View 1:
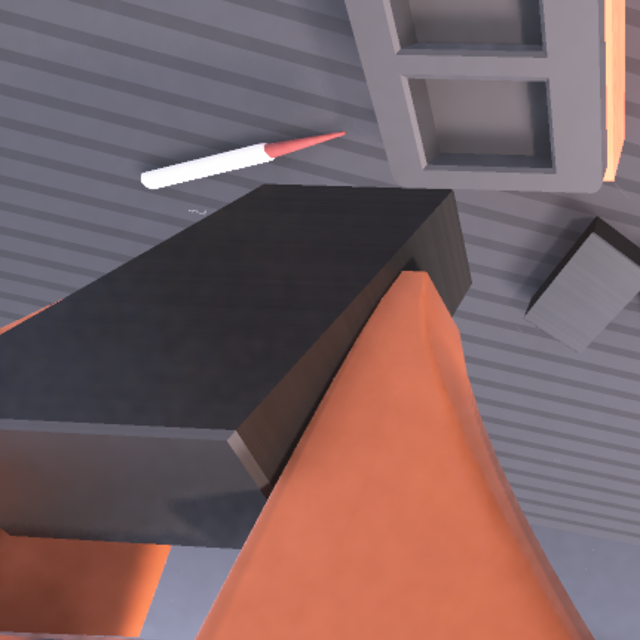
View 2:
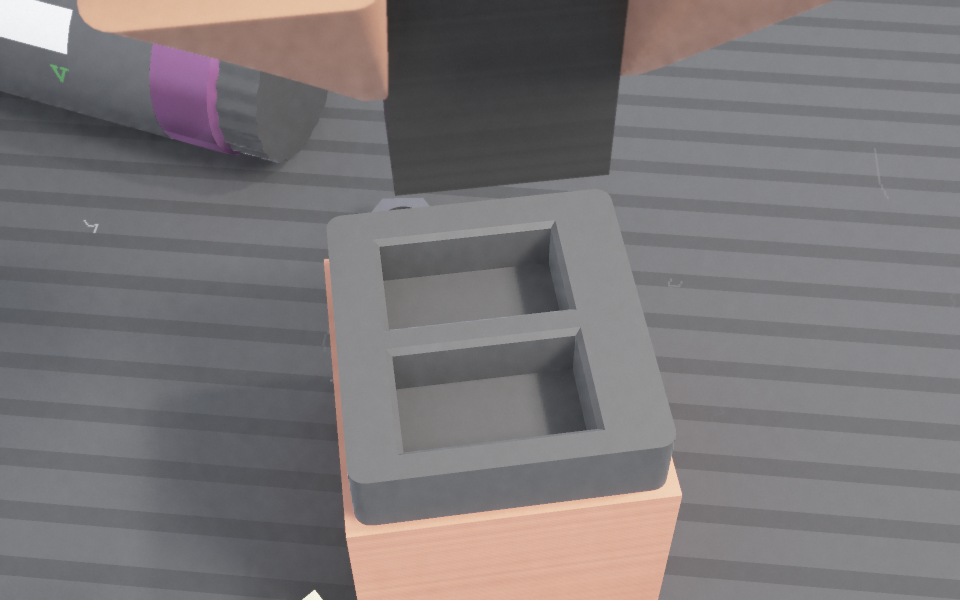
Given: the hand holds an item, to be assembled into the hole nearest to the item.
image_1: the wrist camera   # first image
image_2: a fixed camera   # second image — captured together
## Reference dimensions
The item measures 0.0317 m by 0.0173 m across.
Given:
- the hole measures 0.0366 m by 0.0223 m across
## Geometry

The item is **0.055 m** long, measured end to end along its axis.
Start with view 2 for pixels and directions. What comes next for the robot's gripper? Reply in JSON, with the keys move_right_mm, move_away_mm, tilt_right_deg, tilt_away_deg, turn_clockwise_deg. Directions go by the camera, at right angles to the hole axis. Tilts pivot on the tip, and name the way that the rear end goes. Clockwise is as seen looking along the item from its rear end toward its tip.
{"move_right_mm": -0.1, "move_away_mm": 1.3, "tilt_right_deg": 0, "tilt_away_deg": 0, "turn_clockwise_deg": 0}
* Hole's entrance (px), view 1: x=481, y=126
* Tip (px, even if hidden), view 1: x=375, y=234
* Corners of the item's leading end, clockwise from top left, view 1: x=271, y=186, x=451, y=191, x=469, y=278, x=307, y=272
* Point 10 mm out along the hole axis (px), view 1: x=470, y=136
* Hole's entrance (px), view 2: x=492, y=388
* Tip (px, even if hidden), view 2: x=494, y=147
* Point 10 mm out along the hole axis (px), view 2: x=492, y=357
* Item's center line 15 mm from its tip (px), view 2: x=495, y=70
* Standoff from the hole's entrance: 65 mm
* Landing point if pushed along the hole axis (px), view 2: x=493, y=394
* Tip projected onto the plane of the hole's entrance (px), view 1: x=482, y=131
